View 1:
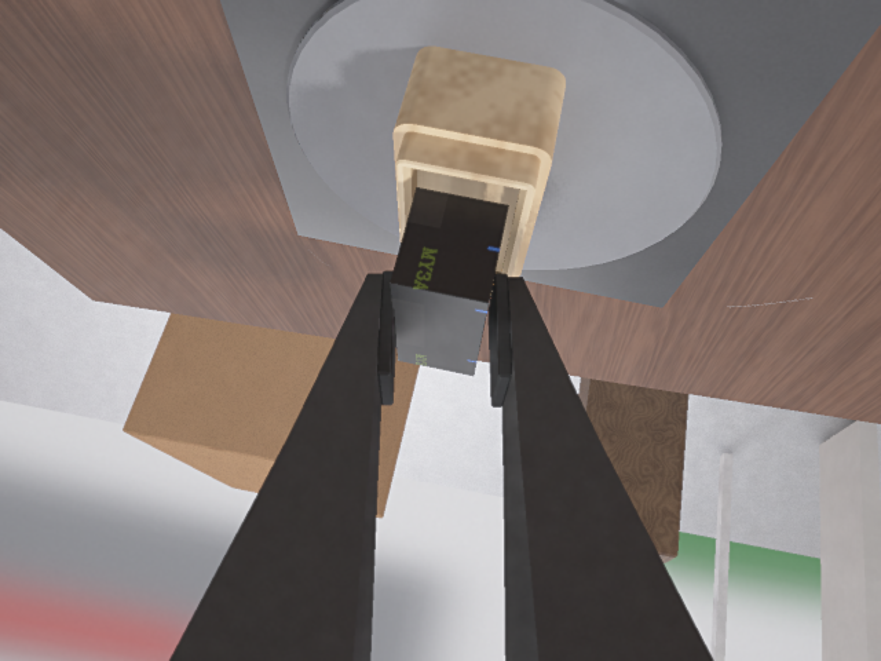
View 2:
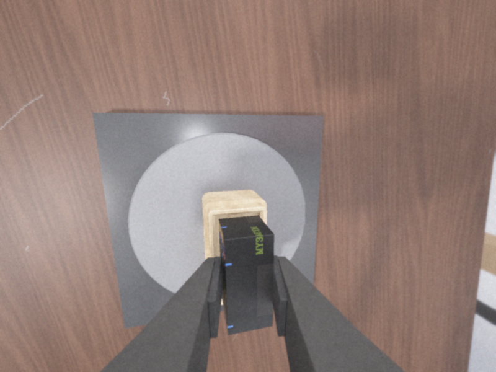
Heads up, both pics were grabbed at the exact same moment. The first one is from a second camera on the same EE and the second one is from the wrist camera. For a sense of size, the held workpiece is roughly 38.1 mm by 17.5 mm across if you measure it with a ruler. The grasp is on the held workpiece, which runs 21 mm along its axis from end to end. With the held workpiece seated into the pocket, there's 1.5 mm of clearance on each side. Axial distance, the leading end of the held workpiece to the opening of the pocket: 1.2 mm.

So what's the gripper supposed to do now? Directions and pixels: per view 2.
It's lined up and straight, so push it straight in.
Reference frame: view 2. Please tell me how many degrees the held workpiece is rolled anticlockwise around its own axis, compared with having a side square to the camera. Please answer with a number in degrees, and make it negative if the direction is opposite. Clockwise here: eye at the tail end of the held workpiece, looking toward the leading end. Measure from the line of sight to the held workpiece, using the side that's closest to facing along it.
-17.1
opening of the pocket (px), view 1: (459, 240)
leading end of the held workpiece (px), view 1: (457, 248)
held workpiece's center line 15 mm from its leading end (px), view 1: (443, 311)
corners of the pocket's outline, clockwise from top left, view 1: (409, 171), (519, 193), (497, 293), (413, 276)
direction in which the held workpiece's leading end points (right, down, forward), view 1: [0.21, -0.90, 0.39]
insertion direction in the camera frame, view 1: [0.21, -0.90, 0.39]
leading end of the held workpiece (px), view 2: (239, 257)
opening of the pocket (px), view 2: (239, 257)
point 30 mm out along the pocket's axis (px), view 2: (256, 305)
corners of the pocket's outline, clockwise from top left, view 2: (215, 216), (261, 213), (261, 293), (218, 300)
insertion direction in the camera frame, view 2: [-0.22, -0.20, 0.95]
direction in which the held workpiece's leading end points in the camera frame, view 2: [-0.22, -0.20, 0.95]
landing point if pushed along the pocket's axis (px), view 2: (239, 255)
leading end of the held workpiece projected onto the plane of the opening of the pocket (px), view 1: (459, 243)
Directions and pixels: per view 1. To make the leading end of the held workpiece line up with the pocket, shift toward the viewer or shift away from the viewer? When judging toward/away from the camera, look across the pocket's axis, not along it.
toward
